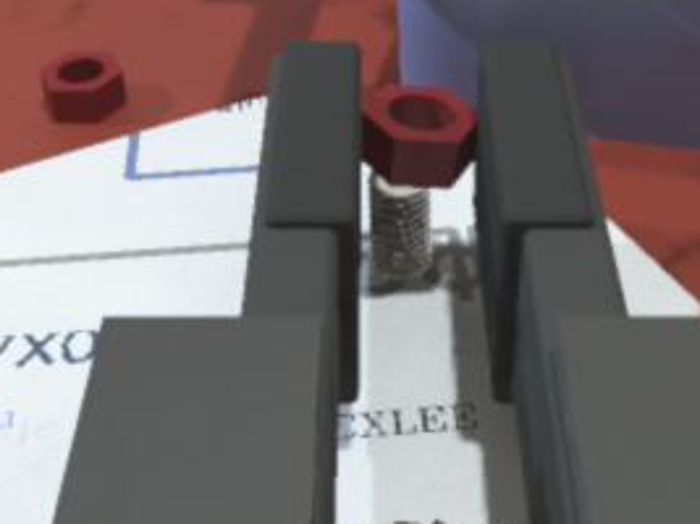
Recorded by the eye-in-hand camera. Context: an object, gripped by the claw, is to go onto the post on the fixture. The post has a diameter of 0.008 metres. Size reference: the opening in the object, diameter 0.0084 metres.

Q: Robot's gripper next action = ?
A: Tilt the object's rear end 8.1 degrees left and 3.2 degrees toward the camera, pivoting on its bottom. Shift the object 2 mm left and 1 mm away from the camera. Then push it straight on.

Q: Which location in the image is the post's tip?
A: [398, 176]

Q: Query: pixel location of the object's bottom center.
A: [414, 160]

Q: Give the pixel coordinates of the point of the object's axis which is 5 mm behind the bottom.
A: [419, 125]

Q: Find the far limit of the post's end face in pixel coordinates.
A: [398, 158]

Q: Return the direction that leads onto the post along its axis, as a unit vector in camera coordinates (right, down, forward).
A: [0.04, 0.88, 0.48]

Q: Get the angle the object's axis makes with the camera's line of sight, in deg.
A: 58.1 degrees

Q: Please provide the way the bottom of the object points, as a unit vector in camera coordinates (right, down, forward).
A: [-0.11, 0.90, 0.43]

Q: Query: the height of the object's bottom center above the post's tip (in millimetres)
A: 3 mm

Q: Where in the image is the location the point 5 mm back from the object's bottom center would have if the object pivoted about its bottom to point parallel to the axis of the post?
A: [413, 126]

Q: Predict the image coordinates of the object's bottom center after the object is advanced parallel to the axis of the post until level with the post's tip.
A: [415, 180]

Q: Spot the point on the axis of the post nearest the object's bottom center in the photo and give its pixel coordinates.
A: [398, 155]

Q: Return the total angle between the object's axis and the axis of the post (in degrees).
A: 8.7 degrees
